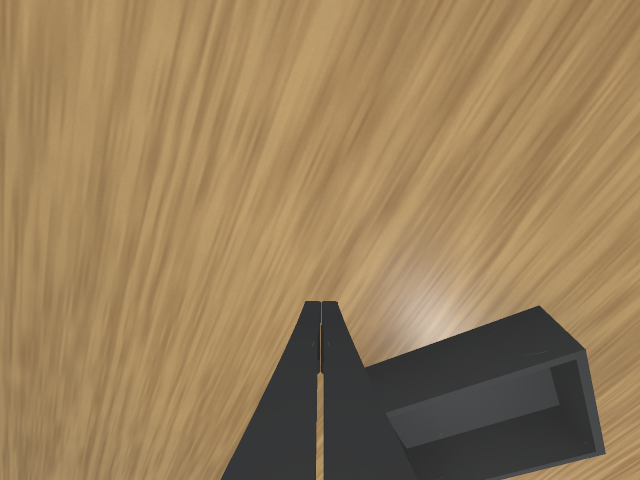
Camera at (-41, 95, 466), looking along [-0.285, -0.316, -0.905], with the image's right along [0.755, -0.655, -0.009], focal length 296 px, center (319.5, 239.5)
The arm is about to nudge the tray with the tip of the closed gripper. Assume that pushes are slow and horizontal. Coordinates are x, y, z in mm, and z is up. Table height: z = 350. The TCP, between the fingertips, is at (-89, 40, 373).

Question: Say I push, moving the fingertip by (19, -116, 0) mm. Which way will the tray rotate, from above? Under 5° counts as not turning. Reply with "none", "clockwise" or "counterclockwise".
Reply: clockwise

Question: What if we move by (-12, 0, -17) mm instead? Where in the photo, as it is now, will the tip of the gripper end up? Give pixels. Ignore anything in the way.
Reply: (301, 297)
